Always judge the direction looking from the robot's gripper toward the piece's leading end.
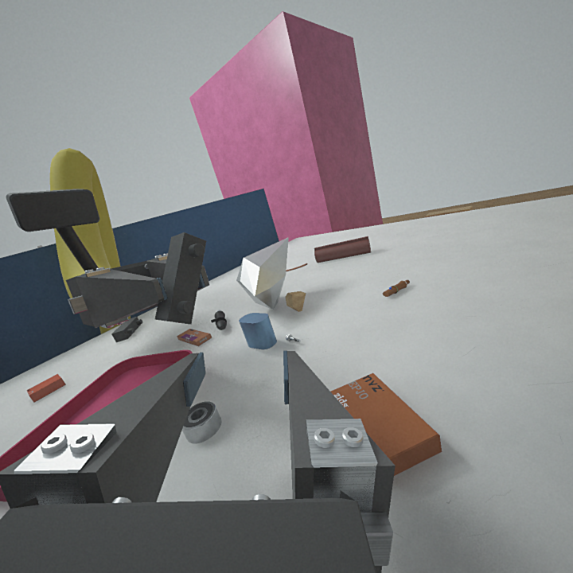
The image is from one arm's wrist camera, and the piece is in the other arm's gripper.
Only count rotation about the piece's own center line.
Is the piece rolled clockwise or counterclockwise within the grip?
Counterclockwise
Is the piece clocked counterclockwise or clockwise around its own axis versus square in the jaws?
Counterclockwise
